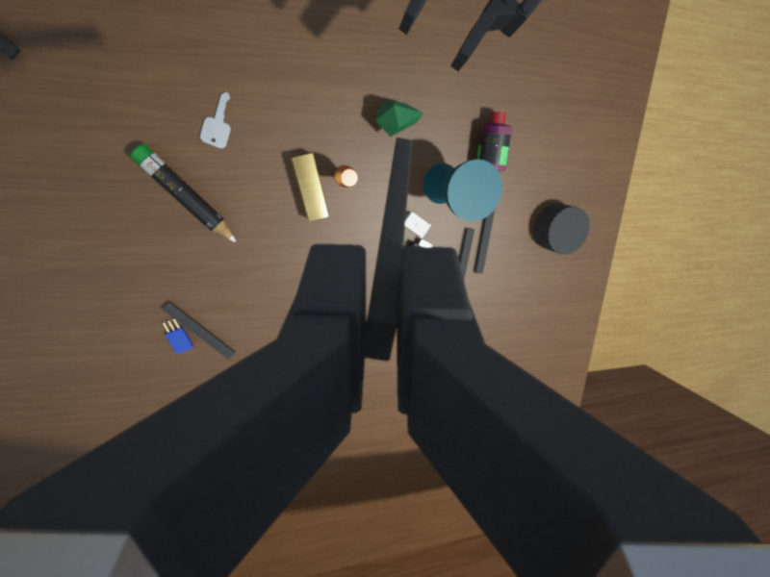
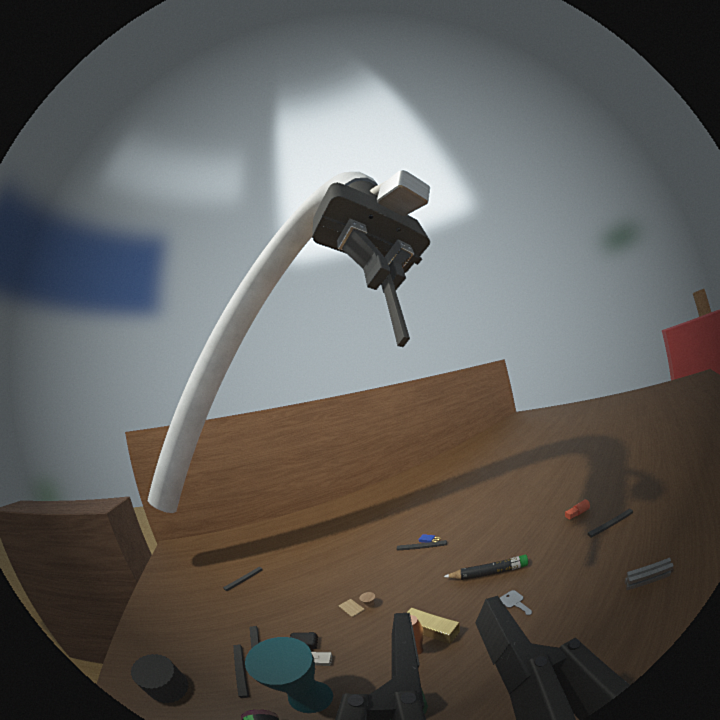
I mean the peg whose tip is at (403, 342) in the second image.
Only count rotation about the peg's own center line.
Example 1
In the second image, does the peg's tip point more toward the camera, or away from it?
toward

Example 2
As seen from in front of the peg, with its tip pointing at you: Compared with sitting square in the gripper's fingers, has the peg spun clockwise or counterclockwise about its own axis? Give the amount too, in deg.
counterclockwise, 6 degrees

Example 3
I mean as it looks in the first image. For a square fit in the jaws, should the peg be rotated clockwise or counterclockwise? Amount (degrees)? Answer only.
counterclockwise, 6 degrees

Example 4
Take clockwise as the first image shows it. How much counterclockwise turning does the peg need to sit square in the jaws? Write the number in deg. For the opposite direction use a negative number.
+6

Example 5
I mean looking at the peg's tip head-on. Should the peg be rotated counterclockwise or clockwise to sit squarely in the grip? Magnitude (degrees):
clockwise, 6 degrees
